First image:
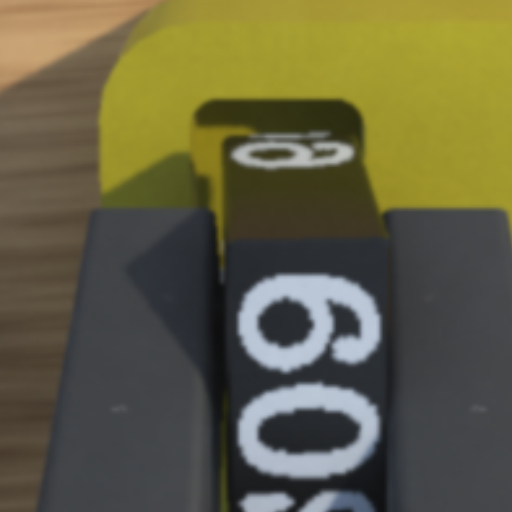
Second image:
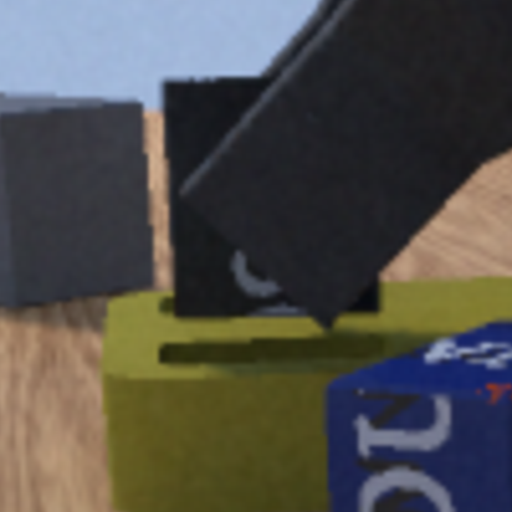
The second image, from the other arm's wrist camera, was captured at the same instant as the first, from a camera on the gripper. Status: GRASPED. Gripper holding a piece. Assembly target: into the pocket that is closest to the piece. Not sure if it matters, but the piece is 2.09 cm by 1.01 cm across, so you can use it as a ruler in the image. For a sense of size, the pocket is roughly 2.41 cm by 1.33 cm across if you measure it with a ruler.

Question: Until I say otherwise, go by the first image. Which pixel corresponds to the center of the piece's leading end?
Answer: (289, 267)

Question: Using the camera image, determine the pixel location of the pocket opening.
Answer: (277, 250)

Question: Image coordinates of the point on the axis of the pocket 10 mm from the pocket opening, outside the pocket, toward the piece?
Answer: (275, 297)

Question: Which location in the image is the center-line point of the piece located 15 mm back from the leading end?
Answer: (301, 348)

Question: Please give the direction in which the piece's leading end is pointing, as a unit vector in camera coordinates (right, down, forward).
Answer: [-0.06, -0.19, 0.98]

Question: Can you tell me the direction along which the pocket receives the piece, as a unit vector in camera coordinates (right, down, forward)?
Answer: [0.00, -0.18, 0.98]

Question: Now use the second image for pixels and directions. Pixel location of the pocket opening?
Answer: (278, 349)

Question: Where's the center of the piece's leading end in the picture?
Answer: (276, 312)

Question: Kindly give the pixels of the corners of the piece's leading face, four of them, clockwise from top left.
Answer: (174, 310), (374, 304), (382, 314), (174, 320)

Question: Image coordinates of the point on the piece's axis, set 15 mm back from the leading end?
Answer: (270, 160)

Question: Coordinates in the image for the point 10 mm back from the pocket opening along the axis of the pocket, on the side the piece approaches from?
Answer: (273, 250)

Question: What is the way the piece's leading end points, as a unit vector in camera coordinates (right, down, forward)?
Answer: [0.02, 0.95, 0.31]

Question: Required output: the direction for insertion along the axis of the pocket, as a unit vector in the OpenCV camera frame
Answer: [0.02, 0.93, 0.36]

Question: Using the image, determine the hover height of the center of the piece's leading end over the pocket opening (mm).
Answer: 4

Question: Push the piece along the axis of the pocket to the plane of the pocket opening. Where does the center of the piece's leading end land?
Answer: (278, 347)

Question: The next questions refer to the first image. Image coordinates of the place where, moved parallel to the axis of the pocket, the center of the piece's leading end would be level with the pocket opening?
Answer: (289, 251)

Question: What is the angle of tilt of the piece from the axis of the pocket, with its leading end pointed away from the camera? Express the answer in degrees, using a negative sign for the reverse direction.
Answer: 0

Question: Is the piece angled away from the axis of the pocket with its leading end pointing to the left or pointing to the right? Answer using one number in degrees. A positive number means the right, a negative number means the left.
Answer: -3

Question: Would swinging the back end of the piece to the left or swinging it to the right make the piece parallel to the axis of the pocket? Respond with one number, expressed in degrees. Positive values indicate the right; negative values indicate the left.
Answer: -3

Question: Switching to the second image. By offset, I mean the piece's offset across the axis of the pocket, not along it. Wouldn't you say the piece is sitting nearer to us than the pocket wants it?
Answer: No

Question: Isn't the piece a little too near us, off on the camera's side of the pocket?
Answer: No
